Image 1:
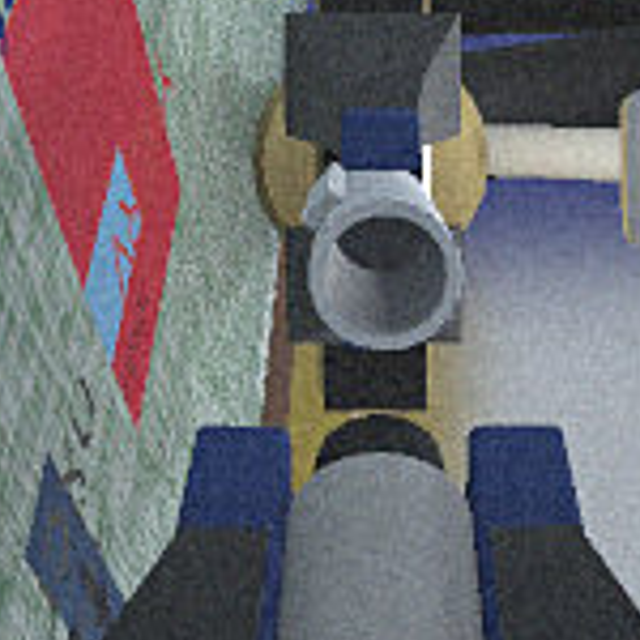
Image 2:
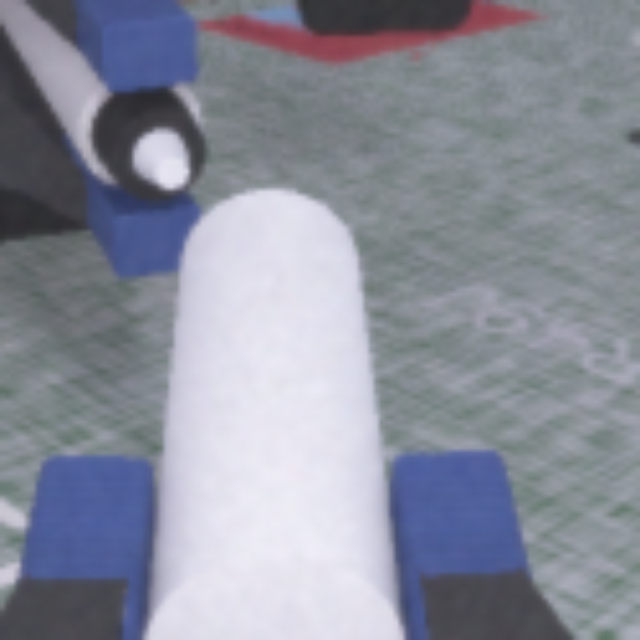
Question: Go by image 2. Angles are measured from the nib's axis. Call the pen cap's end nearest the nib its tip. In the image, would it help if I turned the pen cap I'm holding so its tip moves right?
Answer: No
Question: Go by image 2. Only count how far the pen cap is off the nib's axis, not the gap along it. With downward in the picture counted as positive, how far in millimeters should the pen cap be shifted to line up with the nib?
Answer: +0.8 mm
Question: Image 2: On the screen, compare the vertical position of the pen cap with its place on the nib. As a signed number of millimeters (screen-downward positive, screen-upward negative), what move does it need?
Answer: +0.8 mm
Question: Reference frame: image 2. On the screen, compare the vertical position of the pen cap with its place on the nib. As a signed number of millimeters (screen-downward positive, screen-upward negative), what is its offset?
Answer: -0.8 mm
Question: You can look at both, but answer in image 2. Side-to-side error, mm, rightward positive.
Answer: 1.9 mm
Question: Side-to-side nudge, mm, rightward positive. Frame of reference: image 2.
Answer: -1.9 mm
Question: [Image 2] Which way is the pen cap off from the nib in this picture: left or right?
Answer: right
